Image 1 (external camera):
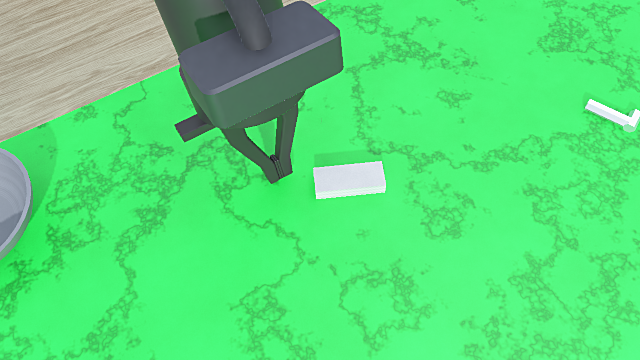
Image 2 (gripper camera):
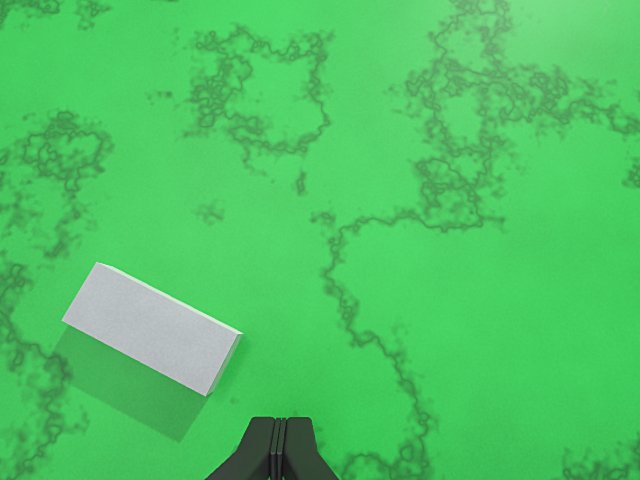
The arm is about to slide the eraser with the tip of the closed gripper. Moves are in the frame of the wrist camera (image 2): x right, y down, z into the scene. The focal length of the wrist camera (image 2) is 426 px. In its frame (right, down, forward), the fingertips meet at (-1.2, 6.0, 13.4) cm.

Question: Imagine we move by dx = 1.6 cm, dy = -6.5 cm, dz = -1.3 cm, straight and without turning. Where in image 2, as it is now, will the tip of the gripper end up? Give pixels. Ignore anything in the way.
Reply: (333, 222)

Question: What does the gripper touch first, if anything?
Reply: Nothing
